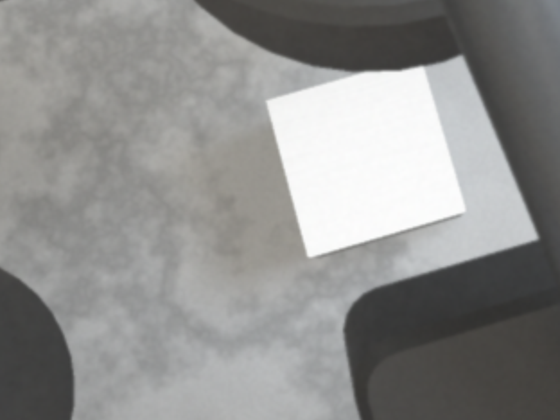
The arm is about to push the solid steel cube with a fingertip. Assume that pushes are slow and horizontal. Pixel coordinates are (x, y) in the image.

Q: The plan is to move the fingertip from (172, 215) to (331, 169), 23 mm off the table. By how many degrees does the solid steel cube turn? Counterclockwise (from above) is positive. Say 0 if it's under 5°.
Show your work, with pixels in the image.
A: In the image, it goes mostly right.
The center of mass is at (367, 161).
The push's line passes through the center of mass.
Pushing right, through the center of mass, slides it with almost no turn.
Answer: 0
